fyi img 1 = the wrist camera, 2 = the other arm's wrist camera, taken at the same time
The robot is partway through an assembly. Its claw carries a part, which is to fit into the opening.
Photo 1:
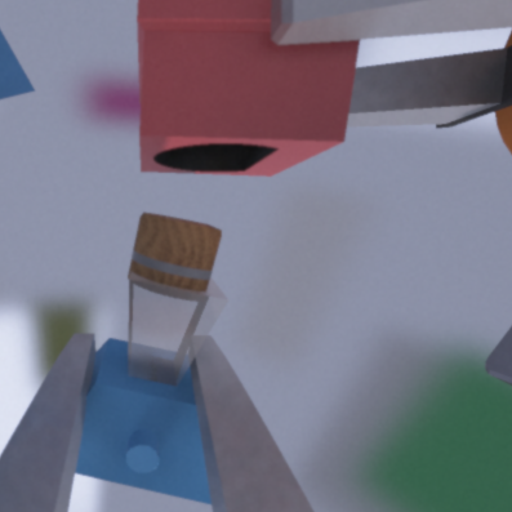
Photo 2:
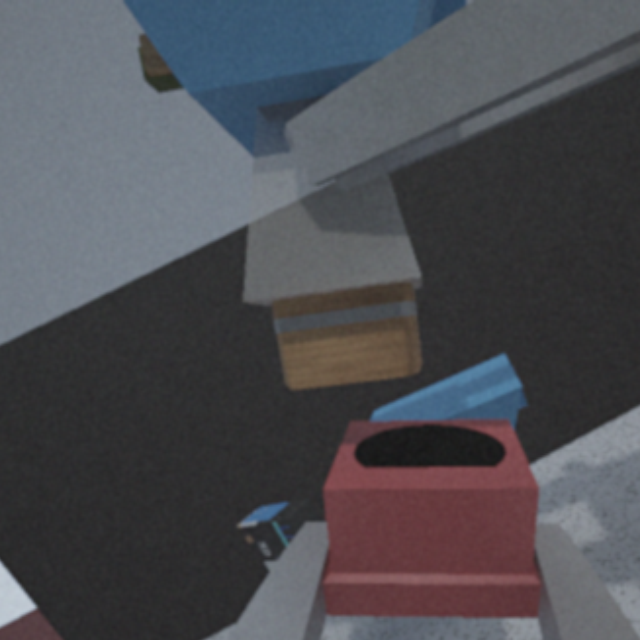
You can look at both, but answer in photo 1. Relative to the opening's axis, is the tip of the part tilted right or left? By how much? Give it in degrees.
9 degrees right

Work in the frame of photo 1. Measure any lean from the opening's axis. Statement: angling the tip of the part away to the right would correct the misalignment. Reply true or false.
false

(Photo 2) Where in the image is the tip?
[354, 379]

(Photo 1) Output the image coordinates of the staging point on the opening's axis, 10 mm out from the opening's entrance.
[214, 201]

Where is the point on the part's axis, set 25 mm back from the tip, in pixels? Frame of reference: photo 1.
[169, 299]

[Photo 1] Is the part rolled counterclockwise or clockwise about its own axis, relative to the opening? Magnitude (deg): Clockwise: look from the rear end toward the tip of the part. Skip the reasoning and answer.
0 degrees

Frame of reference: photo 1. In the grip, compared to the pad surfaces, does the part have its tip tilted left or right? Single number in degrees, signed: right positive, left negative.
+11

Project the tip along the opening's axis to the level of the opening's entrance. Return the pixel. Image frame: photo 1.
[192, 171]

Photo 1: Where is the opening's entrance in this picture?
[218, 160]

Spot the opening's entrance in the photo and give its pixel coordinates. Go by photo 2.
[429, 449]

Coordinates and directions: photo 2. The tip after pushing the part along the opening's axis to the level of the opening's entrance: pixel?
[358, 442]

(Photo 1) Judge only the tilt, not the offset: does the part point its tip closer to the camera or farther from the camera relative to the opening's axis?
closer

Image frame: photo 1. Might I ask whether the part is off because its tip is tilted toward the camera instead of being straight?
Yes

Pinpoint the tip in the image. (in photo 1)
[188, 221]

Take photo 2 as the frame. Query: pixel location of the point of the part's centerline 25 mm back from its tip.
[336, 254]

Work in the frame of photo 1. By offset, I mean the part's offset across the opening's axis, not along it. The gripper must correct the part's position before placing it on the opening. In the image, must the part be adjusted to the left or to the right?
To the right

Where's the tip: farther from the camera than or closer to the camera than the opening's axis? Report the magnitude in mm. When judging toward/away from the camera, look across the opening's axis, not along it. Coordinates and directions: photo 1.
14.9 mm farther

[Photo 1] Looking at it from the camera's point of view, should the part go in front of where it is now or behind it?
front
